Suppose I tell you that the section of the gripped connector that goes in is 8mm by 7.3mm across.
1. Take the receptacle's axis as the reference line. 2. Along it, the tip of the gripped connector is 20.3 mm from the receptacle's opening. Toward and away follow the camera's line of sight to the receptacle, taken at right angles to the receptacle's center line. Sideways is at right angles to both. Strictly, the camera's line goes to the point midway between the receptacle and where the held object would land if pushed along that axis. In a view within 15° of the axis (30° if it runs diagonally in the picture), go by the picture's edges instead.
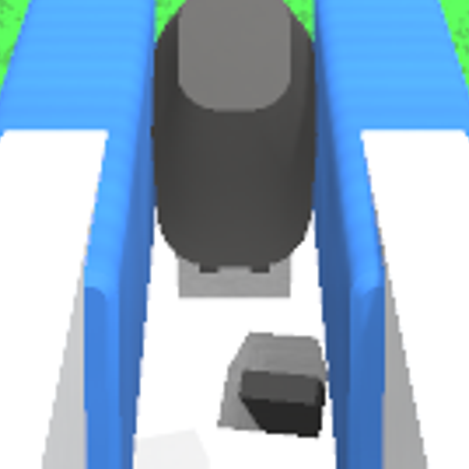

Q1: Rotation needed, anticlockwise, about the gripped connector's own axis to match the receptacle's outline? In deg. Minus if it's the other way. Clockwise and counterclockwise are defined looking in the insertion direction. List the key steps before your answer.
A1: Across its leading end, its midline runs from [179, 251] to [289, 251]
Matched to the receptacle, that would run from [180, 241] to [288, 261]
So it's rolled about 11° anticlockwise
Final answer: -11
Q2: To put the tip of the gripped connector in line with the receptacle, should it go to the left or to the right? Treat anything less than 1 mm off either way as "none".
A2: left
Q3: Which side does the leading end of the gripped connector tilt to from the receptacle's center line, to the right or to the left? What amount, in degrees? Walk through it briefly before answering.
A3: Leading end at [234, 251]
20 mm back along its center line: [234, 120]
If it were straight, that would be at [157, 119]
The difference has a component of 65.1 px to the right
At about 15.67 px/mm, that's 65.1 / 15.67 = 4.2 mm
Its upper end leans asin(4.2 / 20) = 12° that way, so its leading end points to the left
Final answer: 12° left
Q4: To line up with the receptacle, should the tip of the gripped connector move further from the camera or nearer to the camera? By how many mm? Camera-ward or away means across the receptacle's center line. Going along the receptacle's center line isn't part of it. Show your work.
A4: Leading end at [234, 251], receptacle at [275, 382]
Gap along the axis ≈ 20.3 mm
Pushed straight in, it lands at [297, 358]
Its miss has a component of 7.6 px further from the camera
Scale that way ≈ 12.03 px/mm
Offset = 7.6 / 12.03 = 0.6 mm
Final answer: 0.6 mm nearer
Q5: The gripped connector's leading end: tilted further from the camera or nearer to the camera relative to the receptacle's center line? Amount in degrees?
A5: 8° further
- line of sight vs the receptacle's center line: 25°
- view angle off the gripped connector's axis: 24°
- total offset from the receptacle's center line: 2.5 mm
